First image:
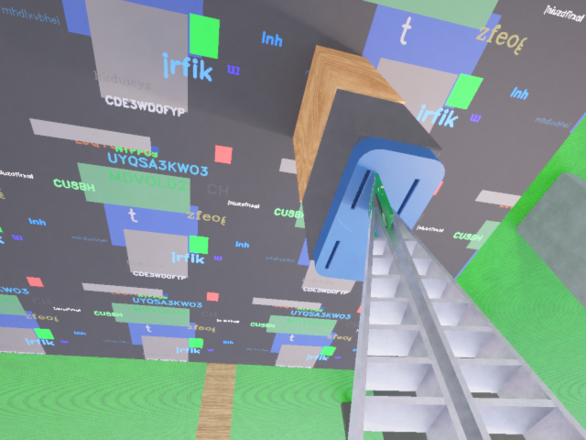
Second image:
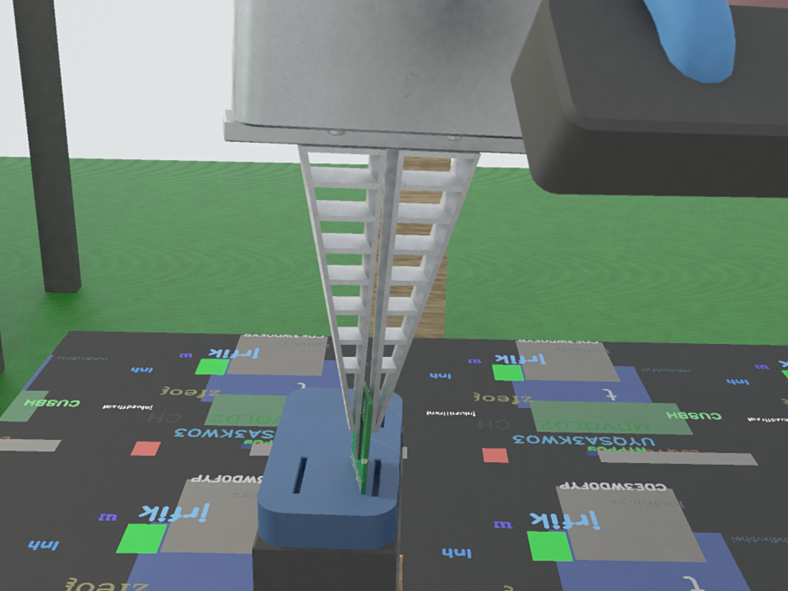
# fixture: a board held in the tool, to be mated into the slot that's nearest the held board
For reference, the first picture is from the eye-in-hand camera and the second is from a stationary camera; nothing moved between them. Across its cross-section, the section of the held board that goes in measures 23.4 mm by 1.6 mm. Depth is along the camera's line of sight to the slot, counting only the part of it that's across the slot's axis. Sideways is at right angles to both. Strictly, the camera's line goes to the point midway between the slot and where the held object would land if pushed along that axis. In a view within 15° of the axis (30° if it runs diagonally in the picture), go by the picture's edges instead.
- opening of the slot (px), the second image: (376,476)
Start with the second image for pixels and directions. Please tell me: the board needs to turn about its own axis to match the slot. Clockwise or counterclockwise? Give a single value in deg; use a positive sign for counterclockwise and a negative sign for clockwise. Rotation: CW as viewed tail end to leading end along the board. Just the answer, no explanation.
-13
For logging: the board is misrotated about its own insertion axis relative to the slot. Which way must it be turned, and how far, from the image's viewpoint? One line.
clockwise 13 degrees
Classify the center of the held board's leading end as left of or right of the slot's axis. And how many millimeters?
6.4 mm left
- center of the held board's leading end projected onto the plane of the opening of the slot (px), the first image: (372,192)
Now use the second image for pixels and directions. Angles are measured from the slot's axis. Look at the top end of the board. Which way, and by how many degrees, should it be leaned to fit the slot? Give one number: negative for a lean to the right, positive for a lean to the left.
+4°
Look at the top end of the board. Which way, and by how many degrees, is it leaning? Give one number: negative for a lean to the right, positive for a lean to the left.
-4°
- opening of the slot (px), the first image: (360,190)
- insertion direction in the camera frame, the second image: [-0.02, 0.93, 0.36]
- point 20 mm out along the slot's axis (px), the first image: (369,215)
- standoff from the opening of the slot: 0.4 mm
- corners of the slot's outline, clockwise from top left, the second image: (375,459), (381,459), (377,495), (371,495)
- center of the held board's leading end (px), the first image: (372,192)
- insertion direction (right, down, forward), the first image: [-0.05, -0.64, 0.77]
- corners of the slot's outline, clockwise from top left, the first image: (367,170), (371,171), (354,209), (350,208)
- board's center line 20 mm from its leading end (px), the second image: (362,423)
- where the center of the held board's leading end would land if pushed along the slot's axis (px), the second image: (357,476)
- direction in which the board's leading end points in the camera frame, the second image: [-0.09, 0.93, 0.36]
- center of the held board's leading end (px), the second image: (357,475)
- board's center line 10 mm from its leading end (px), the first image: (376,204)
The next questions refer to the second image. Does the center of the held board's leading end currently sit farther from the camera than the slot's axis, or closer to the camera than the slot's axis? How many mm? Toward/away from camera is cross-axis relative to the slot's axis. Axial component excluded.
0.2 mm farther
